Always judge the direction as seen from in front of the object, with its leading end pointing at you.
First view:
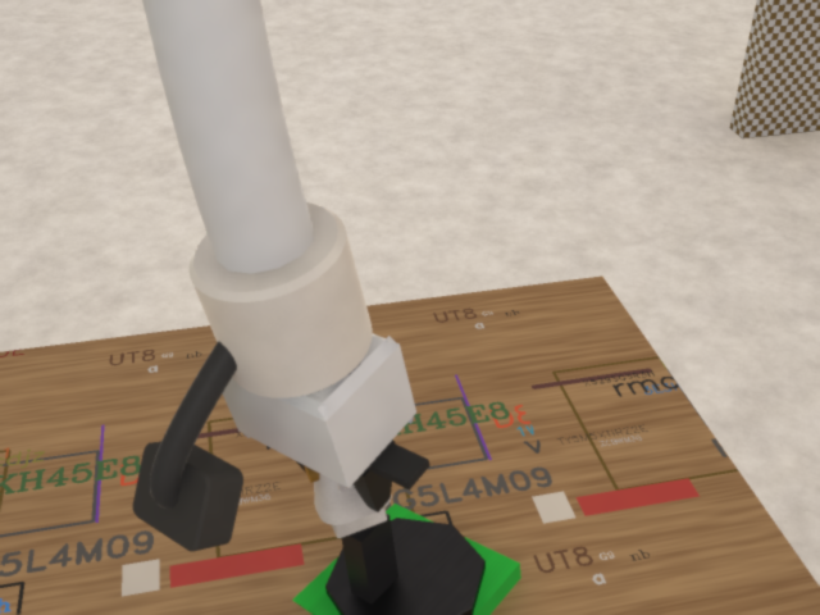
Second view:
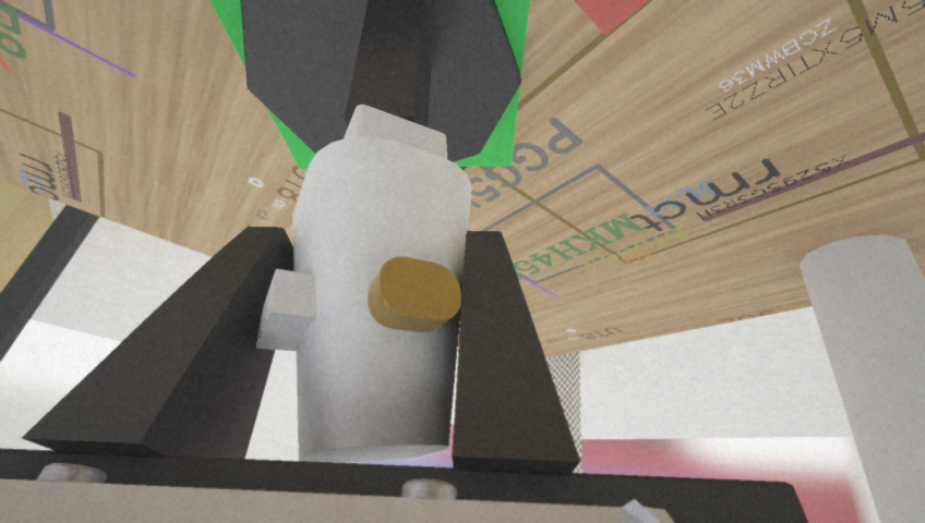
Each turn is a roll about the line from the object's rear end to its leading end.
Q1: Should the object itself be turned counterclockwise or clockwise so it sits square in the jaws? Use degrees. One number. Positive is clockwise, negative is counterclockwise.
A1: 30

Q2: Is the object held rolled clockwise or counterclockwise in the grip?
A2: Counterclockwise
